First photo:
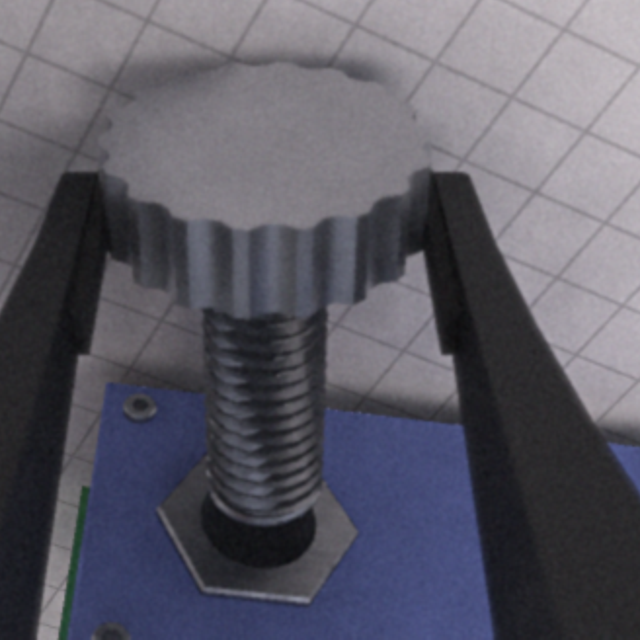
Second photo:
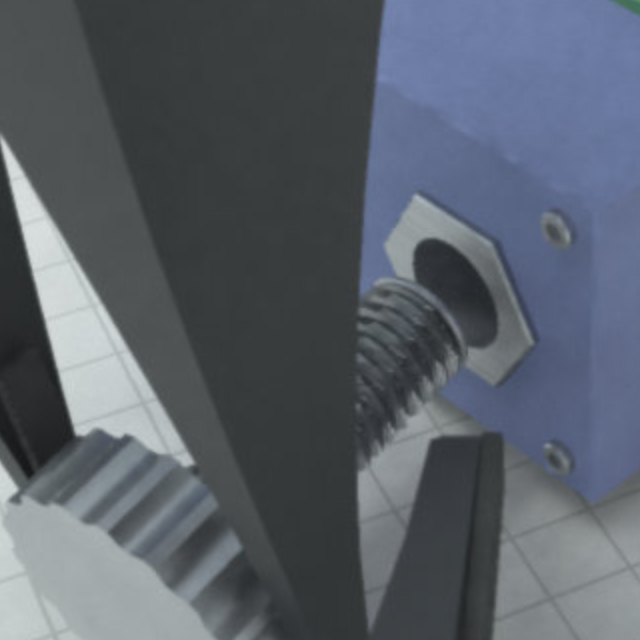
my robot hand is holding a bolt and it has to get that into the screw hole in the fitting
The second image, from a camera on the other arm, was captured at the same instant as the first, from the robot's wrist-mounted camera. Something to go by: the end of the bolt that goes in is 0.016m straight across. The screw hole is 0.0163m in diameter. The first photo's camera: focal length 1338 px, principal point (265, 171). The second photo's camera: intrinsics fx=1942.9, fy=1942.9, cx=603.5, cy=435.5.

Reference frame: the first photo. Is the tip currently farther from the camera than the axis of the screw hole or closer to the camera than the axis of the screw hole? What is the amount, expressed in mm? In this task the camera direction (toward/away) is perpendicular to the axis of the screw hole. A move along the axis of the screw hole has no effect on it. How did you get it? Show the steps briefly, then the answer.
The first photo: tip at (265, 485), screw hole at (258, 518)
The second photo: tip at (422, 321), screw hole at (454, 293)
Let g be the gap along the axis, d the offset away from the first photo's camera, and s the offset to the right in the first photo
s ≈ -0.2 mm
In the first photo it looks 4.4 mm out along the axis: 0.62 g + 0.79 d = 4.4
In the second photo it looks 5.4 mm out along the axis: 0.87 g + 0.43 d + 0.26 s = 5.4
Solving: g = 5.7 mm, d = 1.1 mm
So: 1.1 mm farther
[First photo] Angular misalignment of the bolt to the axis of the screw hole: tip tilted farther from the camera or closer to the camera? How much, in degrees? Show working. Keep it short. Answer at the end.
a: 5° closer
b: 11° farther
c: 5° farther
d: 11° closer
If it were straight, the bolt would be seen about 40° from end-on
It's seen about 45° from end-on
Its tail end leans 45 - 40 = 5° farther from the camera, so its tip points closer to the camera
So: a
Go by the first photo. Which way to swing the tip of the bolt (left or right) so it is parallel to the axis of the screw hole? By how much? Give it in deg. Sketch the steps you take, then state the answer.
Tip at (265, 485)
50 mm back along its center line: (264, 173)
If it were straight, that would be at (333, 206)
The difference has a component of 75.5 px left
At about 8.67 px/mm, that's 75.5 / 8.67 = 8.7 mm
Its tail end leans asin(8.7 / 50) = 10° that way, so its tip points right
So: 10° left
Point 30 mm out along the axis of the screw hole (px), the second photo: (275, 409)
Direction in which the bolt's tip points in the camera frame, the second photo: [0.57, -0.65, 0.50]
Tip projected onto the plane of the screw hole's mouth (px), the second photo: (455, 300)
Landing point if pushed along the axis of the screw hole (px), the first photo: (258, 512)
